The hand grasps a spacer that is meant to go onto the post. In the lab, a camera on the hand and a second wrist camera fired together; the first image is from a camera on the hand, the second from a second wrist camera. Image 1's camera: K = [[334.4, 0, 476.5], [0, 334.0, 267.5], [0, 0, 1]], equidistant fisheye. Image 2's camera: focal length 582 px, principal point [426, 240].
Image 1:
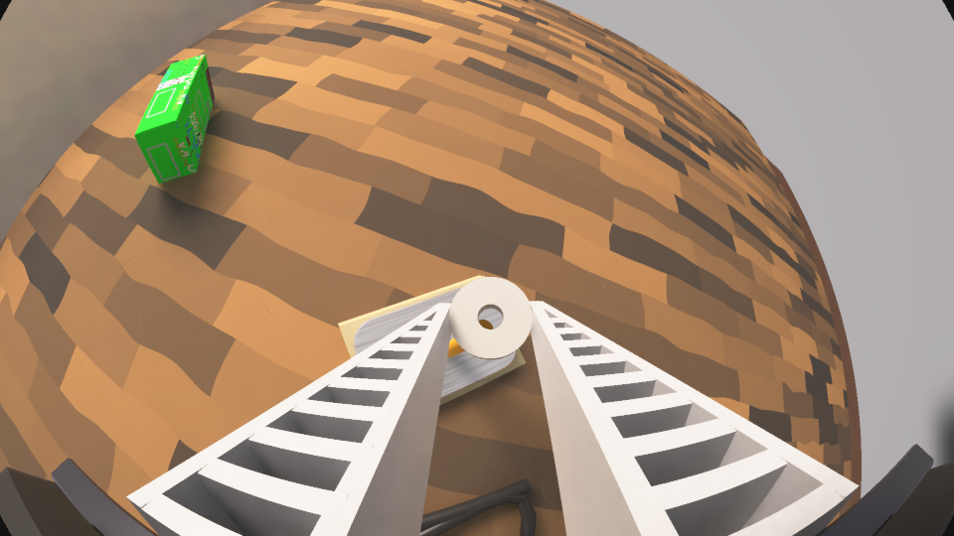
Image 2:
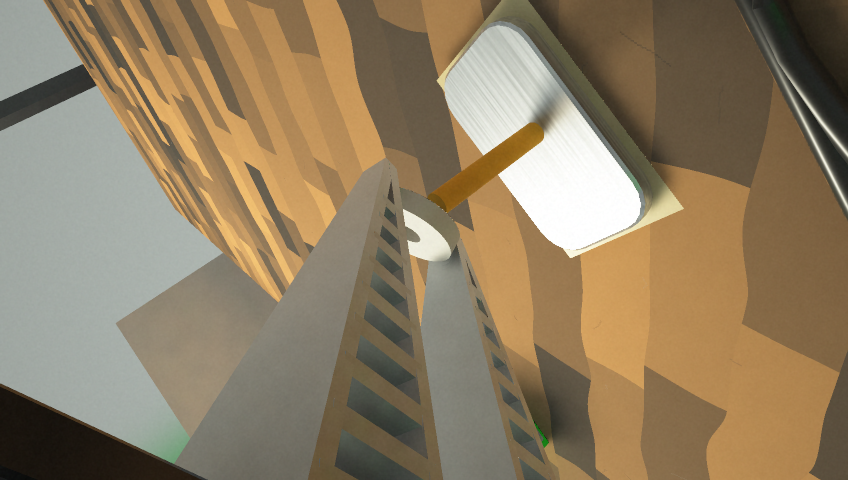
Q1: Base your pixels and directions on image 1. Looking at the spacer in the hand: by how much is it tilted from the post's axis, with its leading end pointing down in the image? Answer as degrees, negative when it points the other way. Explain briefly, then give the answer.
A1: Leading end at [490, 320]
10 mm back along its center line: [490, 313]
If it were straight, that would be at [504, 311]
The difference has a component of 2.2 px down in the image
At about 3.54 px/mm, that's 2.2 / 3.54 = 0.6 mm
Its tail end leans asin(0.6 / 10) = 3° that way, so its leading end points up in the image
Answer: -3
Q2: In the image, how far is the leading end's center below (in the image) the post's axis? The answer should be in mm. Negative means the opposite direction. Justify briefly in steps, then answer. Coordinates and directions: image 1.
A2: Leading end at [490, 320], post at [483, 329]
Gap along the axis ≈ 5.8 mm
Pushed straight on, it lands at [483, 324]
Its miss has a component of 4.8 px up in the image
Scale that way ≈ 3.09 px/mm
Offset = 4.8 / 3.09 = 1.6 mm
Answer: -1.6
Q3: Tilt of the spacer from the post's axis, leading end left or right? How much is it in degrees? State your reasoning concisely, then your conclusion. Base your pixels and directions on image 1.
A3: Leading end at [490, 320]
10 mm back along its center line: [490, 313]
If it were straight, that would be at [504, 311]
The difference has a component of 12.7 px left
At about 3.43 px/mm, that's 12.7 / 3.43 = 3.7 mm
Its tail end leans asin(3.7 / 10) = 22° that way, so its leading end points right
Answer: right, 22°
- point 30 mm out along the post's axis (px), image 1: [528, 301]
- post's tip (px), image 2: [436, 204]
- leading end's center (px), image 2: [417, 216]
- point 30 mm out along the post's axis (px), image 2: [347, 270]
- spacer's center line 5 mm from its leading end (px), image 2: [407, 232]
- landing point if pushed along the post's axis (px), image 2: [432, 204]
